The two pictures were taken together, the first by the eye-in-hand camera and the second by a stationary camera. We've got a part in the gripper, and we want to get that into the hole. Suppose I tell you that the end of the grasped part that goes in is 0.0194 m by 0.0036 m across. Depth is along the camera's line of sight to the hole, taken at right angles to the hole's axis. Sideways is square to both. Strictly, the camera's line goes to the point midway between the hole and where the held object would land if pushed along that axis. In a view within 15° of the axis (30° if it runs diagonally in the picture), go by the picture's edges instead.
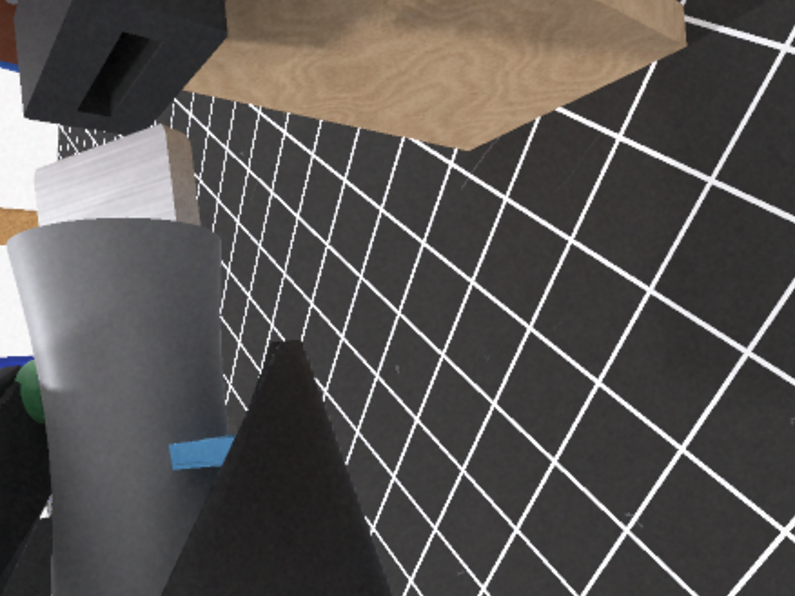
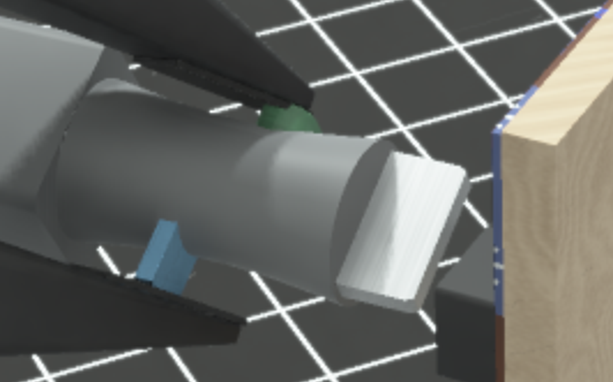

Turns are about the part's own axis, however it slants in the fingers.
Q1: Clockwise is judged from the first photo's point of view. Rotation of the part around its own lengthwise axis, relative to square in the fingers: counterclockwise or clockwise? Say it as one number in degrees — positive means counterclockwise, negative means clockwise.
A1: 19

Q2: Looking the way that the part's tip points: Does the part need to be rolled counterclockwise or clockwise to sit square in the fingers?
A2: Clockwise

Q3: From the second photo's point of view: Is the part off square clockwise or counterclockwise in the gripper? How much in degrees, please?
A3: Clockwise, 19°

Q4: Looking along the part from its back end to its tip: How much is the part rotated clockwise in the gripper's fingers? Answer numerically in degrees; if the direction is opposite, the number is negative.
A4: -19
